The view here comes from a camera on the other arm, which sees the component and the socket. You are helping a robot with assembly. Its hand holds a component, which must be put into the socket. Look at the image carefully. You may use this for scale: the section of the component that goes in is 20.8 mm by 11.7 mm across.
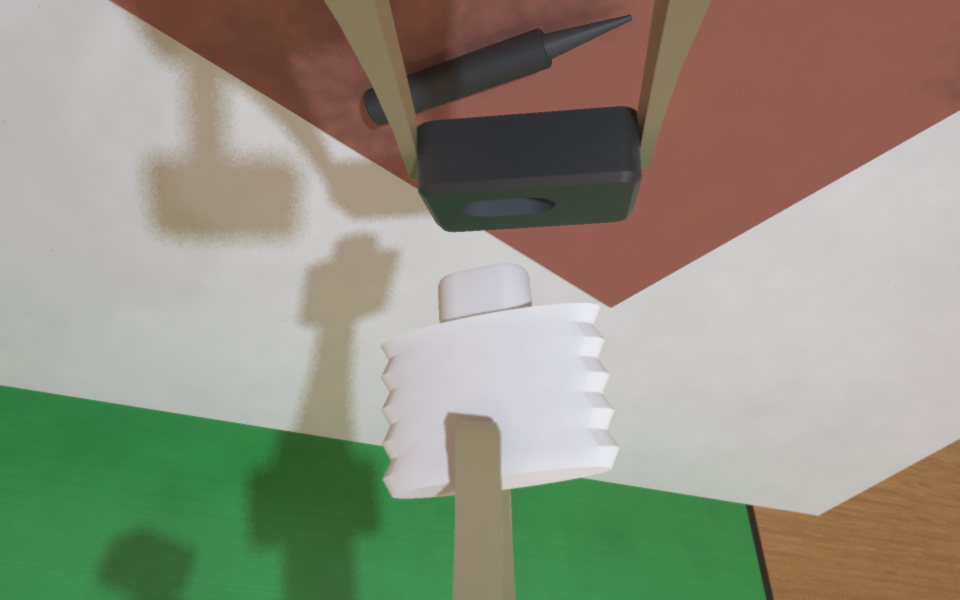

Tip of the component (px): [482, 278]
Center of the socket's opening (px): [508, 207]
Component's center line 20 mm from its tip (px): [489, 363]
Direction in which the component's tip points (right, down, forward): [-0.06, -0.91, 0.41]
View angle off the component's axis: 64°
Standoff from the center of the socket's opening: 16.1 mm
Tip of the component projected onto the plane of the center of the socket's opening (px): [480, 208]
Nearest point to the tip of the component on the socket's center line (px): [511, 276]
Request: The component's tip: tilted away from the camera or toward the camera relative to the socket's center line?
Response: Away
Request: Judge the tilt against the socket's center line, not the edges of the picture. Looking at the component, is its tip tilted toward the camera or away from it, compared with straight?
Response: away
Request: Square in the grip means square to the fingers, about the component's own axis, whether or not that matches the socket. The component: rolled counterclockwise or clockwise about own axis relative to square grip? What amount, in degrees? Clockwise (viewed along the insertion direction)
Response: Counterclockwise, 11°
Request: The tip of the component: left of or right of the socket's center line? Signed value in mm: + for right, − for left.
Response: -6.3
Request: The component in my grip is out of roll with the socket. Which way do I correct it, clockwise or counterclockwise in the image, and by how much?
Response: Clockwise, by 12°.
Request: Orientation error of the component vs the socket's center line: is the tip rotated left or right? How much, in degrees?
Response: Left, 2°
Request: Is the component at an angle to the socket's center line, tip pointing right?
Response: No
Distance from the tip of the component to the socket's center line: 6.3 mm
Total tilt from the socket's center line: 13°
